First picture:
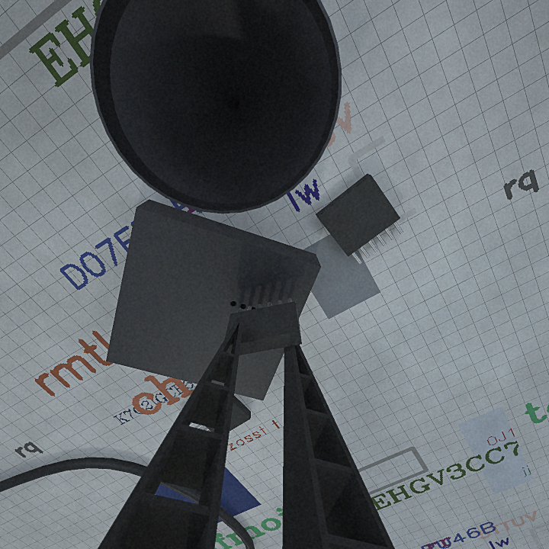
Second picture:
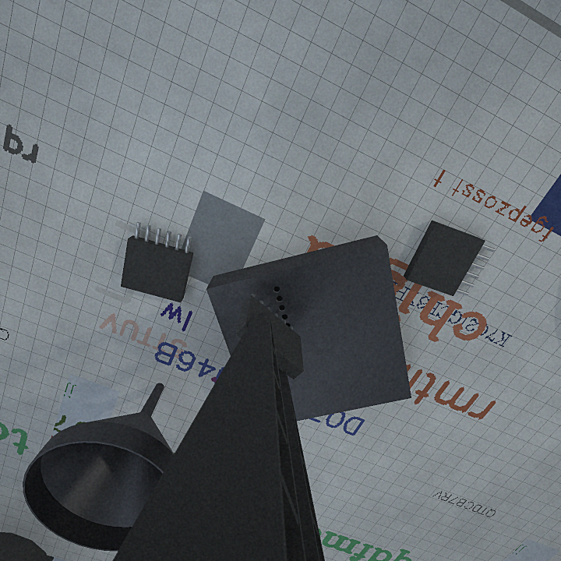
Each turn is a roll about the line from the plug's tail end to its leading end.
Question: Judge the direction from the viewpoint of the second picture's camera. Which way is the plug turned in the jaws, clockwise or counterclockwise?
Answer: Counterclockwise
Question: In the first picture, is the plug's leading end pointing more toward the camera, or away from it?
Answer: Away
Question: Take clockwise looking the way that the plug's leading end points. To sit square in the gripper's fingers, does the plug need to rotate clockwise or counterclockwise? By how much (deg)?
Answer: 31° clockwise
